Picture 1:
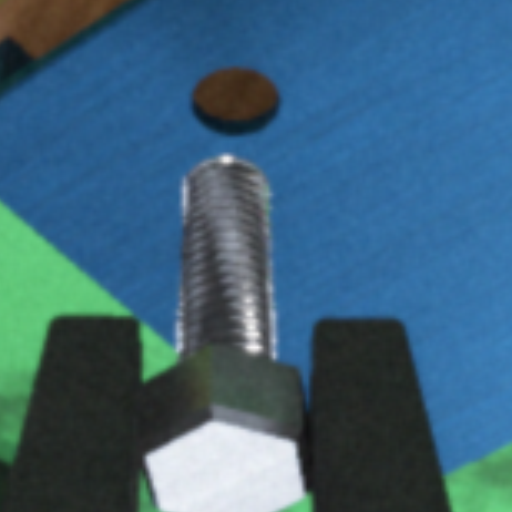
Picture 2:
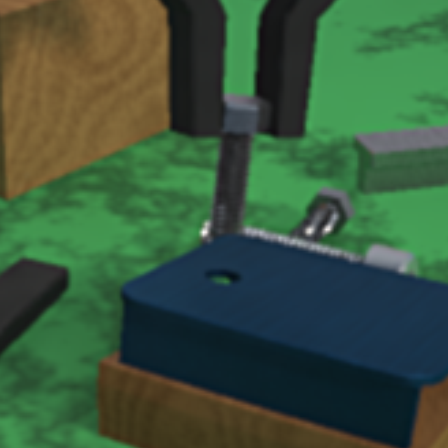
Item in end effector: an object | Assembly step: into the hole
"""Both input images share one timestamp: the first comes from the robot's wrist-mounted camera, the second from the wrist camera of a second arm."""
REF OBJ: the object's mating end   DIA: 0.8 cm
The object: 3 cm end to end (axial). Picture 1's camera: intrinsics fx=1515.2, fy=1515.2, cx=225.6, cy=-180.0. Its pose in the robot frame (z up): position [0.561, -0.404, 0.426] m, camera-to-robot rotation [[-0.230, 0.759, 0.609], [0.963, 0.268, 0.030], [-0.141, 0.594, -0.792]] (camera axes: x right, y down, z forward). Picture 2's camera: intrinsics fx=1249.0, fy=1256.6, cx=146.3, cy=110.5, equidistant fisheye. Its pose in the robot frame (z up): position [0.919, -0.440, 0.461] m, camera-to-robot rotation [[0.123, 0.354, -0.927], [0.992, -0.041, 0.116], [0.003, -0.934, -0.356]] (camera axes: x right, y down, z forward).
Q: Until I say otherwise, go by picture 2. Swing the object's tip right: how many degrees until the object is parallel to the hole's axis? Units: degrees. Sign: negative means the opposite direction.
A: 0
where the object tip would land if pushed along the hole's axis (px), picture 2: (220, 276)
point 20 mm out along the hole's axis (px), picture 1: (236, 257)
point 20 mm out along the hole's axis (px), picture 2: (233, 191)
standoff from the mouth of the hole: 11.1 mm
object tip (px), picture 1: (226, 186)
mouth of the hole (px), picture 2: (223, 275)
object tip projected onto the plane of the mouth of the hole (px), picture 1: (226, 104)
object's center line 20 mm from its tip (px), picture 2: (235, 143)
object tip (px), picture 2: (225, 230)
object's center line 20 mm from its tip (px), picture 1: (226, 365)
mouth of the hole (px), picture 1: (235, 102)

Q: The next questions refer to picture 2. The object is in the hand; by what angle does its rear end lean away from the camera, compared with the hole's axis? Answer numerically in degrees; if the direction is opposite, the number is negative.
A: 0
